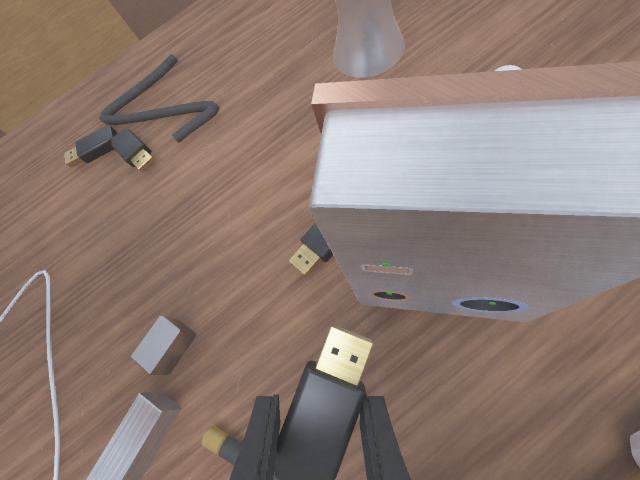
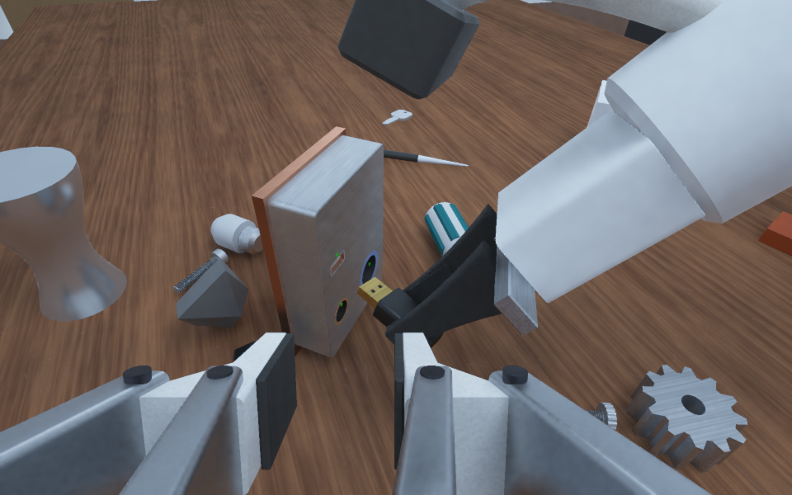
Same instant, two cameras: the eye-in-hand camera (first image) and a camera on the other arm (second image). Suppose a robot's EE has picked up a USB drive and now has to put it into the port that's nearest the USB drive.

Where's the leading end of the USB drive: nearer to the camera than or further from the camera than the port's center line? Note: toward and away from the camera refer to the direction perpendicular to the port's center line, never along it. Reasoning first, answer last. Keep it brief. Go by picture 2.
Picture 2: tip at (365, 284), port at (337, 263)
Picture 1: tip at (351, 332), port at (386, 269)
Let g be the gap along the axis, d the offset away from picture 2's camera, and s the offset downward in picture 2
s ≈ 5.7 mm
In picture 2 it looks 15.1 mm out along the axis: 0.92 g + 0.39 d - 0.01 s = 15.1
In picture 1 it looks -7.9 mm across the axis (right is positive): 0.71 d - 0.7 s = -7.9
Solving: g = 18.8 mm, d = -5.5 mm
=> nearer
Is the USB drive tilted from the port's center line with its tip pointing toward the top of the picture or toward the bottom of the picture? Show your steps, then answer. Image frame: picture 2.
Tip at (365, 284)
30 mm back along its center line: (416, 326)
If it were straight, that would be at (428, 304)
The difference has a component of 23.9 px toward the bottom of the picture
At about 2.32 px/mm, that's 23.9 / 2.32 = 10.3 mm
Its rear end leans asin(10.3 / 30) = 20° that way, so its tip points toward the top of the picture
=> up
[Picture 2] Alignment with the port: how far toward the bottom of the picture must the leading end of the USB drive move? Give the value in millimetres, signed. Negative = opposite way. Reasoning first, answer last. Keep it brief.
Tip at (365, 284), port at (337, 263)
Gap along the axis ≈ 18.7 mm
Pushed straight in, it lands at (329, 273)
Its miss has a component of 12.1 px toward the bottom of the picture
Scale that way ≈ 2.12 px/mm
Offset = 12.1 / 2.12 = 5.7 mm
=> -5.7
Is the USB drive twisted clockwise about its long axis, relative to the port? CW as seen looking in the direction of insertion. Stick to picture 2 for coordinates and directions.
yes
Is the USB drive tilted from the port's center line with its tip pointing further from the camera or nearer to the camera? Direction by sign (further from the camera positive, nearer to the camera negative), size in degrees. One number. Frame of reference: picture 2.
2
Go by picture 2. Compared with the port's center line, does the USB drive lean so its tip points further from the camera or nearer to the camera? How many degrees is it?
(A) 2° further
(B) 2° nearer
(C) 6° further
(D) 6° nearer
A
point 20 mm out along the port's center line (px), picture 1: (381, 342)
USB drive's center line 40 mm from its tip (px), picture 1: (298, 477)
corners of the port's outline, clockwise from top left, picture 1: (364, 265), (409, 268), (408, 273), (365, 270)
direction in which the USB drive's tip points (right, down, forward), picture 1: [0.36, -0.93, 0.07]
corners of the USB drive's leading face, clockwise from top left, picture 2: (359, 286), (375, 276), (372, 283), (356, 293)
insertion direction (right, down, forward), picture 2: [-0.92, -0.26, 0.27]
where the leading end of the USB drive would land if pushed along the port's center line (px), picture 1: (359, 267)
